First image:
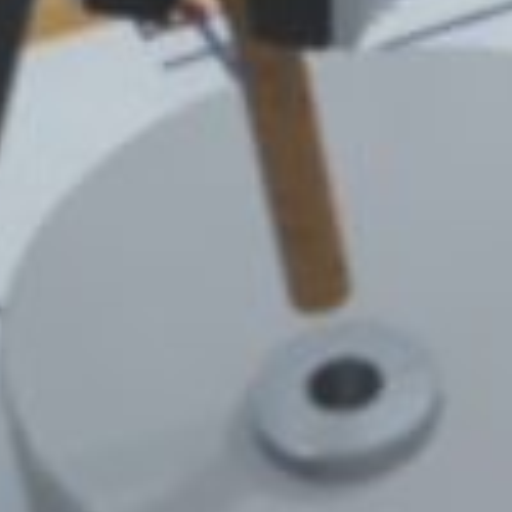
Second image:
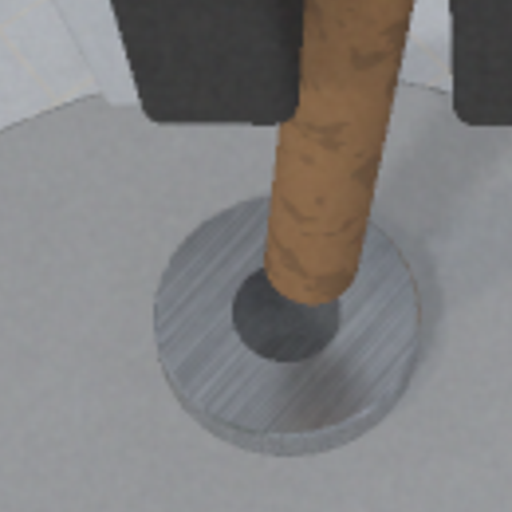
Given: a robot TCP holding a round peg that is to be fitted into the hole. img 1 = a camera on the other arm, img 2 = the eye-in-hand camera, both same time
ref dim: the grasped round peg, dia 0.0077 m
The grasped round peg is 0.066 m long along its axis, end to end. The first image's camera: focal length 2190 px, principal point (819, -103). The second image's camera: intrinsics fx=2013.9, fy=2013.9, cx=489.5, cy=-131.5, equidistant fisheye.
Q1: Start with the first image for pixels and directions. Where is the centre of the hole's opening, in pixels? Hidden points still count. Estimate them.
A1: (344, 384)
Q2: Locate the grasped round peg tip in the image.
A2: (320, 293)
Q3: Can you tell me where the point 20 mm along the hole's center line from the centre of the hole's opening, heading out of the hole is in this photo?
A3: (332, 266)
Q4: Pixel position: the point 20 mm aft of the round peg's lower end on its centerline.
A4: (293, 166)
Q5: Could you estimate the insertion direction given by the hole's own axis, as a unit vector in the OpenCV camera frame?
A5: [-0.05, 0.83, 0.55]
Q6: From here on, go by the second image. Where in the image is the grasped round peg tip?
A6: (311, 261)
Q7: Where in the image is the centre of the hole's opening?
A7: (286, 311)
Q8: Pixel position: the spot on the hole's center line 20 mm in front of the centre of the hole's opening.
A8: (279, 212)
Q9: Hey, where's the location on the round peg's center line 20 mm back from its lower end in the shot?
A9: (329, 148)
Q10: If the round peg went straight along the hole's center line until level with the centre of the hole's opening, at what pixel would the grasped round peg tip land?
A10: (314, 327)
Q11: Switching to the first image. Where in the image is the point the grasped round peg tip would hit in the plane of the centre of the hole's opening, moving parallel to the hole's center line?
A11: (328, 374)
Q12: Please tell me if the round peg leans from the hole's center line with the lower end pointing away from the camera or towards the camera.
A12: towards
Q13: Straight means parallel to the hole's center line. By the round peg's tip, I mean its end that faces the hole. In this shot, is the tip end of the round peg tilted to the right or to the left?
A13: It's tilted to the right.
